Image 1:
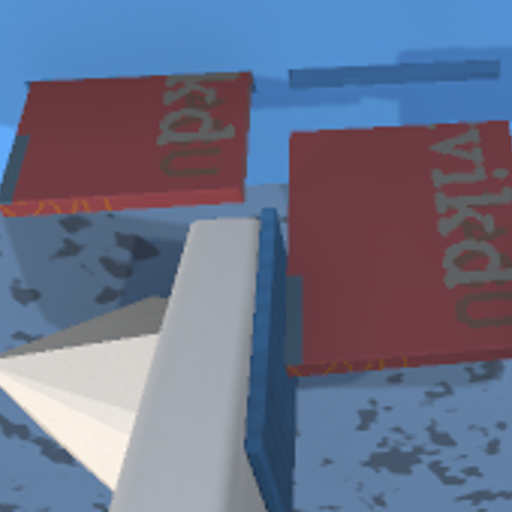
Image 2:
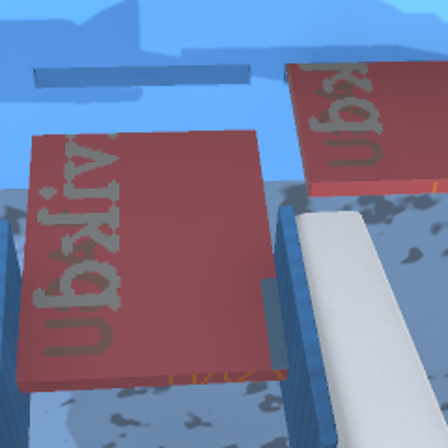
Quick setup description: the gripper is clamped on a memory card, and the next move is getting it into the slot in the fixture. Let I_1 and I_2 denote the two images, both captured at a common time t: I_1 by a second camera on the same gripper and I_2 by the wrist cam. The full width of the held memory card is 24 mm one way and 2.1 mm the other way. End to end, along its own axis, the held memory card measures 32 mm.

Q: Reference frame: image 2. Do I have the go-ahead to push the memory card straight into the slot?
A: Yes. It's lined up and straight, so push it straight in.
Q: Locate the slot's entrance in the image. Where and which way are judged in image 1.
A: (395, 75)
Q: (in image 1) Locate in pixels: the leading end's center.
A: (400, 132)
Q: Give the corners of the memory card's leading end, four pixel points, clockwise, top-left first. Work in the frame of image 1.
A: (290, 130), (507, 118), (507, 133), (292, 145)
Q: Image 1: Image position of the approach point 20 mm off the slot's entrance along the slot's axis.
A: (406, 191)
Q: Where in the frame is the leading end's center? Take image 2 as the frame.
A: (145, 138)
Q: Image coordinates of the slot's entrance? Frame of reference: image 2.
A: (143, 77)
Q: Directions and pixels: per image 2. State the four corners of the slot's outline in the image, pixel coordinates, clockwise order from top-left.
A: (33, 70), (250, 65), (249, 85), (36, 89)
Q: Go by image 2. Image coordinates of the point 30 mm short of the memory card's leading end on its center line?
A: (153, 362)
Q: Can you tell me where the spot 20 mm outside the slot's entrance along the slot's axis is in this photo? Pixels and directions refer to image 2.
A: (147, 201)
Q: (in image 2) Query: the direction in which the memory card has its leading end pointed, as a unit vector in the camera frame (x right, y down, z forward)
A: [-0.09, -0.80, 0.59]
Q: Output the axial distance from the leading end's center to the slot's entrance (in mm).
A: 10 mm
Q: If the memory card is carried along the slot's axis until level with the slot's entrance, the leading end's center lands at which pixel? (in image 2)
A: (143, 77)
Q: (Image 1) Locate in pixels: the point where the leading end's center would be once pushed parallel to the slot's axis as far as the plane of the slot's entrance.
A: (395, 75)
